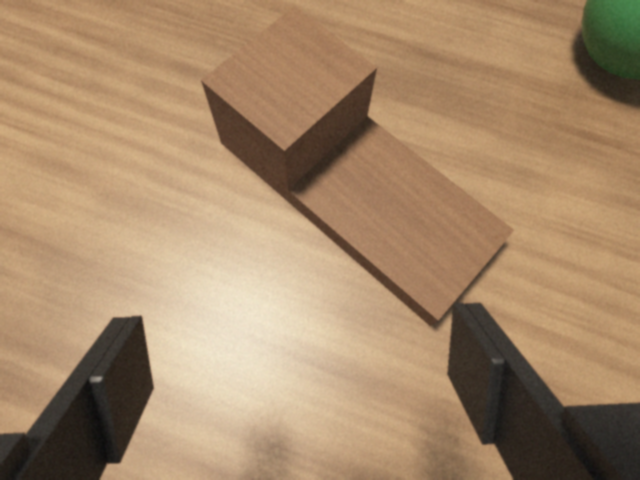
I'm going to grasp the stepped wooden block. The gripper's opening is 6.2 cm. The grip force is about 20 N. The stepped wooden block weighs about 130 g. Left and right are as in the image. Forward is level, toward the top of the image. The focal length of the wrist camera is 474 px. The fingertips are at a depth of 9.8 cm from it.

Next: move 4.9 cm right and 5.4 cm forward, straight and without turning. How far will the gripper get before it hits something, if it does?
All the way

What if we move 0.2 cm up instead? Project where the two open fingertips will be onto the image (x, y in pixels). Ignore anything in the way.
[146, 350] and [451, 337]

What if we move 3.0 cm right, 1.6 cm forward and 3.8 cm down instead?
[300, 313] and [509, 304]

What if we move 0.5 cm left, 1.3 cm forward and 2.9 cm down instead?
[172, 315] and [398, 306]

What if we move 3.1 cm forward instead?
[166, 211] and [436, 202]

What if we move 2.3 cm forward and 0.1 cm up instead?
[160, 243] and [440, 233]

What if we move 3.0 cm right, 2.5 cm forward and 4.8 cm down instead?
[300, 292] and [492, 285]

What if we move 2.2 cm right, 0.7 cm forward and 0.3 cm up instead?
[256, 314] and [552, 302]

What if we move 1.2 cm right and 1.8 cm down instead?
[223, 361] and [477, 350]
